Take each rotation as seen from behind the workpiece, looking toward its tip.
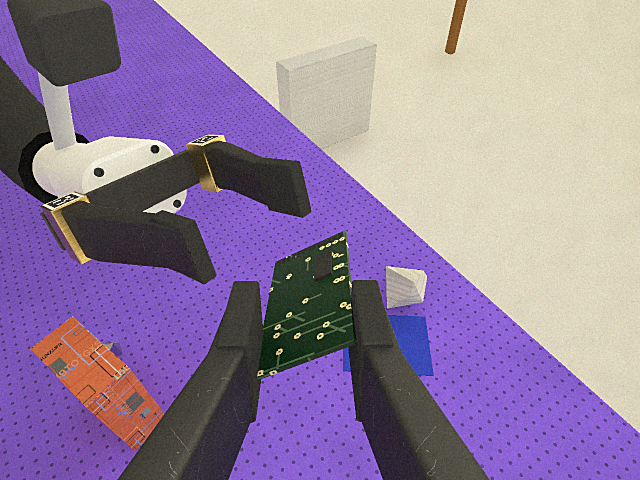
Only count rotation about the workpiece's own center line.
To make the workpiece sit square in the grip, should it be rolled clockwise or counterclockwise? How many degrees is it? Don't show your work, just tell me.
Clockwise, 28 degrees

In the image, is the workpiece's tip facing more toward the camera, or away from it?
Away
